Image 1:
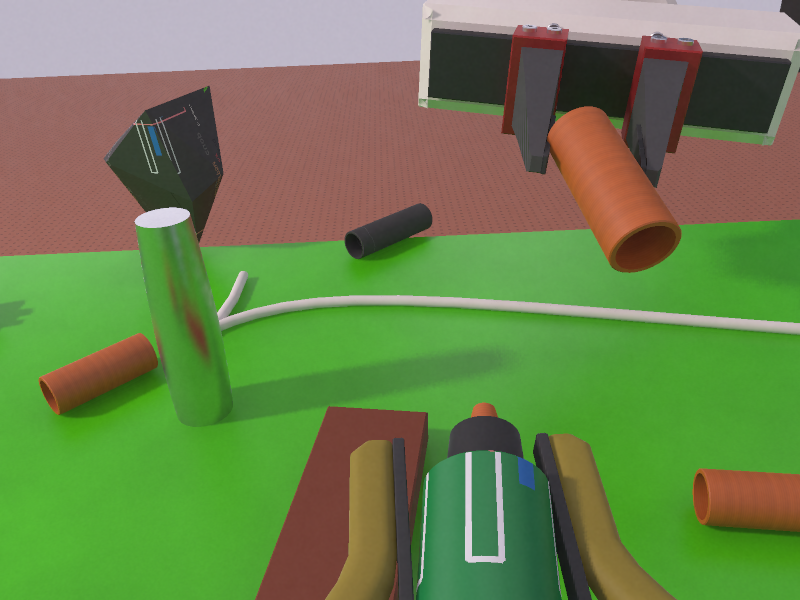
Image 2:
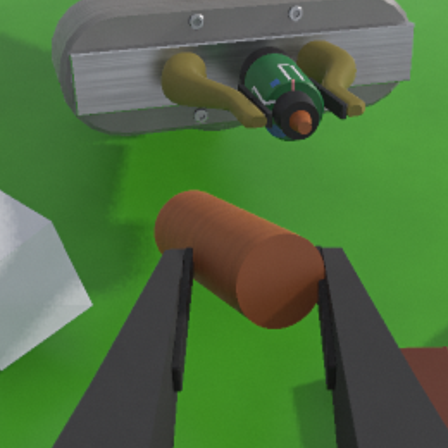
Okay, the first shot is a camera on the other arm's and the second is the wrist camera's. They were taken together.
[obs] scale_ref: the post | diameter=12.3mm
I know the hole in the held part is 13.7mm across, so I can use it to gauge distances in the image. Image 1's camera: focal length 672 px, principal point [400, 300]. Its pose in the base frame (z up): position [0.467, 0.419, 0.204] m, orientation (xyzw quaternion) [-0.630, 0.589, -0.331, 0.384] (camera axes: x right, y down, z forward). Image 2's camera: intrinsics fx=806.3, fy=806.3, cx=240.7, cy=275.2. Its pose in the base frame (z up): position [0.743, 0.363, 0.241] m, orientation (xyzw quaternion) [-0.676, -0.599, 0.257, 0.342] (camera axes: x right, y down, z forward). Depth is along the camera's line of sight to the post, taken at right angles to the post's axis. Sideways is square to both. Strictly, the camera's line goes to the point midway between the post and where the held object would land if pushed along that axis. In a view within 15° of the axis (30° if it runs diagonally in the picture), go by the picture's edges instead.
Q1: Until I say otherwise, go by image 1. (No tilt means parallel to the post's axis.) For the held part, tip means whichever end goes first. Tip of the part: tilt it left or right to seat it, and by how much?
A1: Left by 12.0°

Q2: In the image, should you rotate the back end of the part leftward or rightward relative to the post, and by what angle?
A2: Rightward, 12.0°

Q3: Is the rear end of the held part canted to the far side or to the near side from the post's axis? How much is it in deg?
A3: near side, 15.4 deg

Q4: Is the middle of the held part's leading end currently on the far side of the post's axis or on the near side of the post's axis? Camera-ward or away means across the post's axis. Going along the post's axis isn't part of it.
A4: far side
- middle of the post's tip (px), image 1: [484, 410]
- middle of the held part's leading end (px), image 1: [645, 248]
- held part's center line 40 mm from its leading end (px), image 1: [579, 137]
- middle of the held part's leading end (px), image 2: [191, 229]
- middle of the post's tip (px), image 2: [304, 127]
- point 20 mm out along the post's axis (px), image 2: [323, 153]
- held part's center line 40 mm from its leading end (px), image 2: [277, 279]
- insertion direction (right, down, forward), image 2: [-0.16, -0.48, 0.86]
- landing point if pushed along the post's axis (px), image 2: [170, 145]
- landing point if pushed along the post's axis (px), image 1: [708, 433]

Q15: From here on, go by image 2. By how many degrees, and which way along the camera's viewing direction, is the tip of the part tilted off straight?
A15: 4.0° away from the camera
